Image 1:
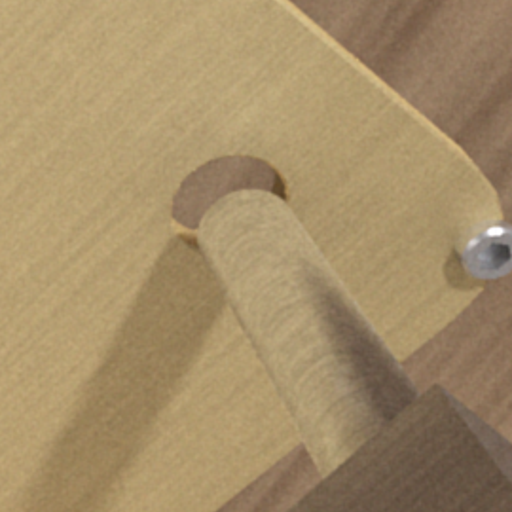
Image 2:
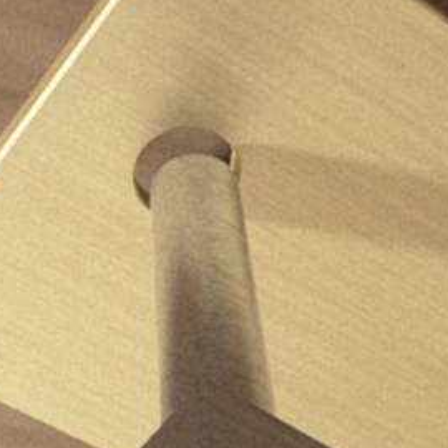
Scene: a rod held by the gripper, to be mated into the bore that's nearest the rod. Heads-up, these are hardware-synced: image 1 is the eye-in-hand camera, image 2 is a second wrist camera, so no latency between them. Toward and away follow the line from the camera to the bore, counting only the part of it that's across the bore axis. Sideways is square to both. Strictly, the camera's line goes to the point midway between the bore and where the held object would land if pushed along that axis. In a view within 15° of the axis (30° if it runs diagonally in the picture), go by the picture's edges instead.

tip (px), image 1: x=246, y=232
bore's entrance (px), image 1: x=229, y=206
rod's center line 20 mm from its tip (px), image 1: x=315, y=343
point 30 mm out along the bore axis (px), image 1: x=339, y=404
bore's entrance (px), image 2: x=187, y=174
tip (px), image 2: x=194, y=192
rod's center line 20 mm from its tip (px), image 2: x=207, y=308
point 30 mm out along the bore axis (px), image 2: x=239, y=339
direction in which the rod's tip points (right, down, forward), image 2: [-0.01, -0.43, 0.90]
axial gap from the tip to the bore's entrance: 5 mm
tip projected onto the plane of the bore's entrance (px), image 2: x=188, y=171
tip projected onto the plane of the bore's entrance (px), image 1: x=232, y=207
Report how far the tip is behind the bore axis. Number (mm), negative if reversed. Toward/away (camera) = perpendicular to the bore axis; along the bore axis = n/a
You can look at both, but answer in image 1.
0
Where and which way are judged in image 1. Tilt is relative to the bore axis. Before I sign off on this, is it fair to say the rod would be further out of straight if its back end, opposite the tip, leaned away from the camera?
No
